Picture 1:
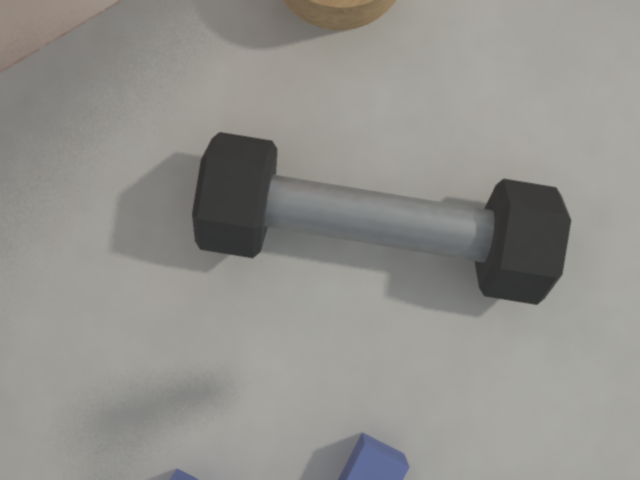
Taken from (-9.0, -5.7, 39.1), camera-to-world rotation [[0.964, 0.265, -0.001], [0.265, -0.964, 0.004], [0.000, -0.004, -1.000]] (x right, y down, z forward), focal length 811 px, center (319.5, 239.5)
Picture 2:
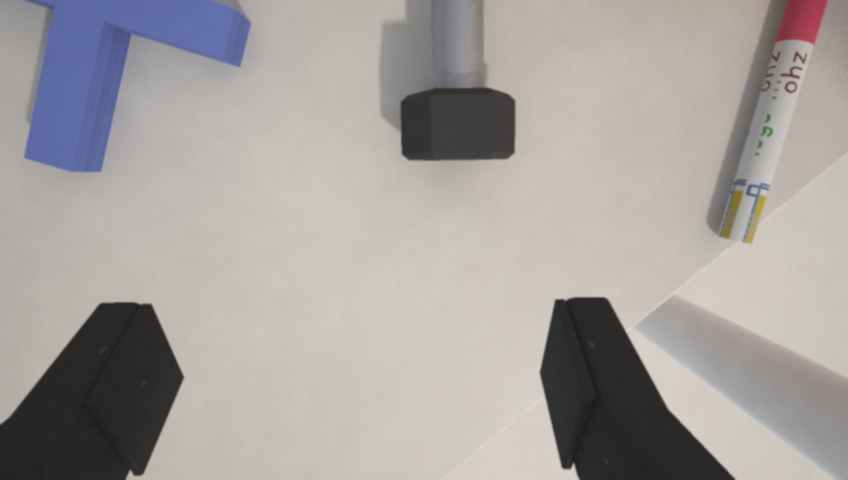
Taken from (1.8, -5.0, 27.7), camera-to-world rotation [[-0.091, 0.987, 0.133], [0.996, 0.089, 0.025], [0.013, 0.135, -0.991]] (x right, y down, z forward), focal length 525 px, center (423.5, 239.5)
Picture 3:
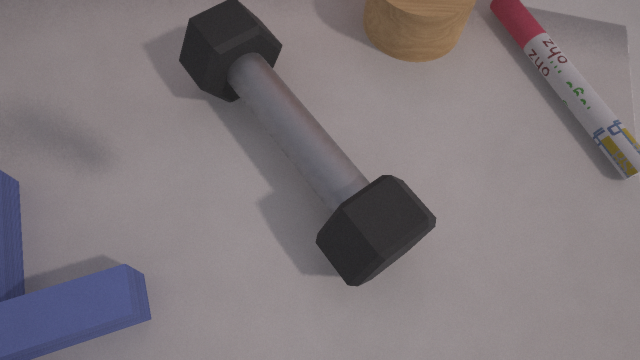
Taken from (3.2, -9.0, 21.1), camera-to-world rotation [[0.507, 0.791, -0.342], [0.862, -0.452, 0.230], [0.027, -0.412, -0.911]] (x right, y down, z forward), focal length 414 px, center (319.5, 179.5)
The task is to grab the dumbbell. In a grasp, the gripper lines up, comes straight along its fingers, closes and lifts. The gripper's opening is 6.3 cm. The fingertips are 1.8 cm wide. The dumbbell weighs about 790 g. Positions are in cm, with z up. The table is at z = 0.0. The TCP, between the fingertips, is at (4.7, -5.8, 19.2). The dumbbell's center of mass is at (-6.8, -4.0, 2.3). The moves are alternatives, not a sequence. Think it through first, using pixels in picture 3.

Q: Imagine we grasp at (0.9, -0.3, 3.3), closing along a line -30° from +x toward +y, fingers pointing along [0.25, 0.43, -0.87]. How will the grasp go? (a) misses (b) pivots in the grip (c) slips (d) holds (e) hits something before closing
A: Open fingertips: (440, 152) and (459, 283)
Their height above the table: 3.3 cm
Way in: clear.
The fingers overlap it by 2.1 cm from their tips.
They meet a corner or a slope.
That's too steep for friction to hold.
Answer: c

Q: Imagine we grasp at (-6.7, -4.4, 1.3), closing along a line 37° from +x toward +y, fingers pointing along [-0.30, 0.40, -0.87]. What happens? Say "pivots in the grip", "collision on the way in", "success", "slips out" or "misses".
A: Open fingertips: (239, 127) and (345, 168)
Their height above the table: 1.3 cm
Way in: a finger hits the dumbbell at (347, 194).
Answer: collision on the way in

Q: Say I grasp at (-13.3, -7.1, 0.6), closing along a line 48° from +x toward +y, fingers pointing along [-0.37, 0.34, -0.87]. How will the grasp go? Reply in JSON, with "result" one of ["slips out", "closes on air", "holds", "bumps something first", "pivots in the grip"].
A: Open fingertips: (148, 78) and (249, 98)
Their height above the table: 0.6 cm
Way in: a finger hits the dumbbell at (252, 91).
Answer: {"result": "bumps something first"}

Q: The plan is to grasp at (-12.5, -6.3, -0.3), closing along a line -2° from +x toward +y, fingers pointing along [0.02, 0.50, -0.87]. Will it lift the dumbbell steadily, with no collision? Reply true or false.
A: Open fingertips: (199, 64) and (240, 140)
Their height above the table: -0.3 cm
Way in: a finger hits the table at (179, 65).
Answer: false
